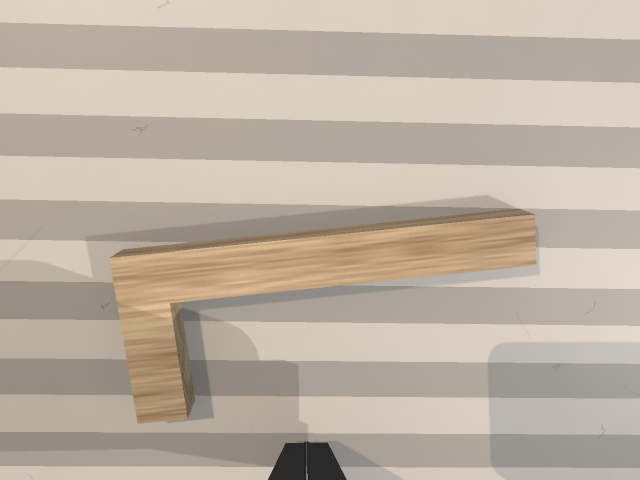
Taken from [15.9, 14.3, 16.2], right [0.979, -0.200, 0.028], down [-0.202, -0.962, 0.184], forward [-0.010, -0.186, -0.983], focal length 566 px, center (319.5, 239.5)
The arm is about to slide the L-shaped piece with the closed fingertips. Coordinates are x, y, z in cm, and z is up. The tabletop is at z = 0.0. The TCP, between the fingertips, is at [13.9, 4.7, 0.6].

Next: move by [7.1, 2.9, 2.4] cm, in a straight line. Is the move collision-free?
Yes
